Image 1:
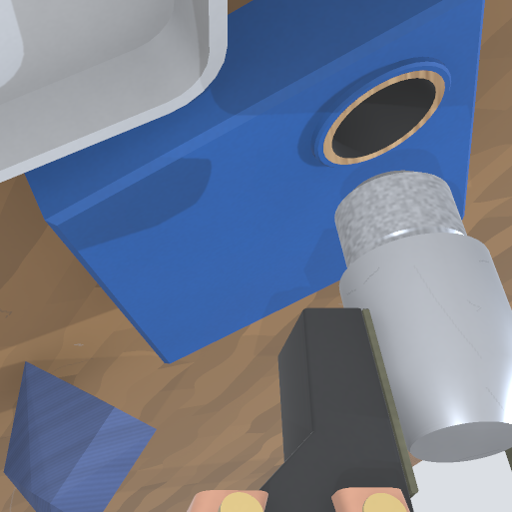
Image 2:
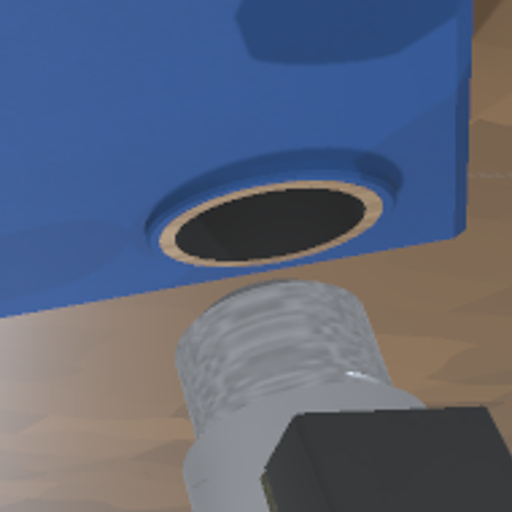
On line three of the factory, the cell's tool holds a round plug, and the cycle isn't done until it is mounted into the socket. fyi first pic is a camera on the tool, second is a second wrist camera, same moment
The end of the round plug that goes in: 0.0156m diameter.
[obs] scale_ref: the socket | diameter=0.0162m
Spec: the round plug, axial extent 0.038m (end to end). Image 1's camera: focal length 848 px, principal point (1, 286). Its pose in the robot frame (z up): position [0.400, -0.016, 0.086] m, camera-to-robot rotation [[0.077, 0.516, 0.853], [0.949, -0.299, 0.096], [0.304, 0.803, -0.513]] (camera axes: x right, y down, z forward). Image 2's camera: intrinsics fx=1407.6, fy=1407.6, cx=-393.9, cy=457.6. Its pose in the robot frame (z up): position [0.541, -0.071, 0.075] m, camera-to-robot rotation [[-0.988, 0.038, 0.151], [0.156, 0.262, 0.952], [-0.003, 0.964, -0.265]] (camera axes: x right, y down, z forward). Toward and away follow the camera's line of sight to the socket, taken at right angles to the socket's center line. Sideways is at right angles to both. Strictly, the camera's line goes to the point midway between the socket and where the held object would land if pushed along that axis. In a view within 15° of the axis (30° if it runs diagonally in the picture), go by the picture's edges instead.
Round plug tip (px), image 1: (387, 195)
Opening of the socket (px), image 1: (383, 119)
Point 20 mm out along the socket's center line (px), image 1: (461, 222)
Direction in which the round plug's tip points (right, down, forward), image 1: [0.01, -0.83, 0.55]
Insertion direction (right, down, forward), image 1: [-0.30, -0.80, 0.51]
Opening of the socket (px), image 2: (267, 226)
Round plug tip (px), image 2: (261, 319)
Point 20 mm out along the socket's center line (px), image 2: (294, 432)
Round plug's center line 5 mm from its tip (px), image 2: (276, 364)
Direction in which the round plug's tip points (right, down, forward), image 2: [0.01, -0.83, 0.55]
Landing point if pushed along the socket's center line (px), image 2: (247, 207)
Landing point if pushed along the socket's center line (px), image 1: (349, 142)

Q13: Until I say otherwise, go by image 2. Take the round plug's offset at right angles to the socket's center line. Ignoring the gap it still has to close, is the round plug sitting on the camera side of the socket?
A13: Yes

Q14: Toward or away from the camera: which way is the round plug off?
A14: Toward the camera

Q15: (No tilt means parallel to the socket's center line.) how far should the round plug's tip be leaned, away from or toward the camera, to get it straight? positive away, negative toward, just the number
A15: -16.6°

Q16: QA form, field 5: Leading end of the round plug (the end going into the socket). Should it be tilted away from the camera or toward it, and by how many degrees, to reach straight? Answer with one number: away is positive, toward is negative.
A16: -16.6°

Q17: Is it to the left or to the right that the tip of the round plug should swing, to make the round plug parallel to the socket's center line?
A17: Right

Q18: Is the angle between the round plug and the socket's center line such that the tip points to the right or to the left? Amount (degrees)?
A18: Left, 7.8°

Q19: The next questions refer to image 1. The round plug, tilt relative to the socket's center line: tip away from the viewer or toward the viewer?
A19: Away

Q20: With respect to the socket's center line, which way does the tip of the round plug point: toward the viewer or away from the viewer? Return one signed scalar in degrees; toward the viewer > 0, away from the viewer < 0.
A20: -12.7
